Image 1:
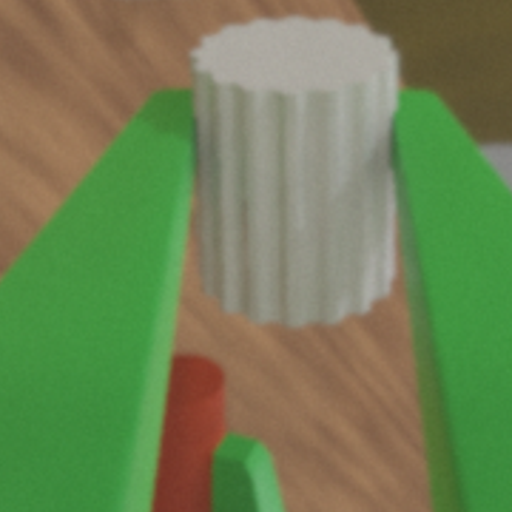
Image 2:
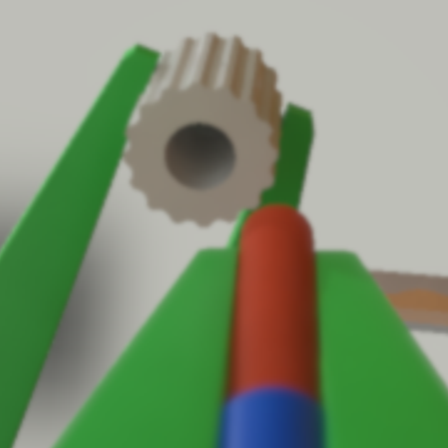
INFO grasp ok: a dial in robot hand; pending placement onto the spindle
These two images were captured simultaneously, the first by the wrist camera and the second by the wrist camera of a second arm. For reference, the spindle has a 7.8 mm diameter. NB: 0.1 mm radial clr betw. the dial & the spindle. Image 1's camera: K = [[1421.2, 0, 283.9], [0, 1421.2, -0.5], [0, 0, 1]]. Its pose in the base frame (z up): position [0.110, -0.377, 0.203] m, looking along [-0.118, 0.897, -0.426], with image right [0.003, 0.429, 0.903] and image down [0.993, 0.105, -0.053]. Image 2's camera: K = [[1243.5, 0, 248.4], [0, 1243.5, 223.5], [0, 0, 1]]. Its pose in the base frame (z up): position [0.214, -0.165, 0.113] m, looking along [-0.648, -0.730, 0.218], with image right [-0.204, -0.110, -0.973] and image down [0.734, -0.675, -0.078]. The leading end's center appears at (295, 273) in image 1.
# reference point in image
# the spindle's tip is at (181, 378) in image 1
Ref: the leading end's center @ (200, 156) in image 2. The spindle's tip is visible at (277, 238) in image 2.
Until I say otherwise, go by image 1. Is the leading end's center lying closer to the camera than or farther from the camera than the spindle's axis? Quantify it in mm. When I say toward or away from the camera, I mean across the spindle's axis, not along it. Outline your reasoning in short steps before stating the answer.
Image 1: leading end at (295, 273), spindle at (181, 378)
Image 2: leading end at (200, 156), spindle at (277, 238)
Let g be the gap along the axis, d the offset away from image 1's camera, and s the offset to the right in image 1
s ≈ 10.3 mm
In image 1 it looks 8.6 mm out along the axis: 0.82 g + 0.58 d - 0.03 s = 8.6
In image 2 it looks 9.0 mm out along the axis: 0.4 g + 0.84 d + 0.37 s = 9.0
Solving: g = 9.8 mm, d = 1.5 mm
So: 1.5 mm farther
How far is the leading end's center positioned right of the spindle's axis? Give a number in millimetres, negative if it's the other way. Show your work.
Leading end at (295, 273), spindle at (181, 378)
Gap along the axis ≈ 9.7 mm
Pushed straight on, it lands at (295, 366)
Its miss has a component of 113.4 px right
Scale that way ≈ 11.02 px/mm
Offset = 113.4 / 11.02 = 10.3 mm
So: +10.3
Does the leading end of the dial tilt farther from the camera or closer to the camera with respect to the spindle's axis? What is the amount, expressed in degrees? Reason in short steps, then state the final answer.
If it were straight, the dial would be seen about 59° from end-on
It's seen about 60° from end-on
Its tail end leans 60 - 59 = 1° farther from the camera, so its leading end points closer to the camera
So: 1 deg closer
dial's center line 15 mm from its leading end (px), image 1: (294, 119)
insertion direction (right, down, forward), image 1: [0.00, 0.94, 0.35]
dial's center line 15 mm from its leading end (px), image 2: (210, 113)
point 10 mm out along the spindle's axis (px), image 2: (278, 203)
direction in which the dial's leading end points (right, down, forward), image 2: [-0.05, 0.40, -0.92]
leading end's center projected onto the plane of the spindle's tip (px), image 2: (193, 188)
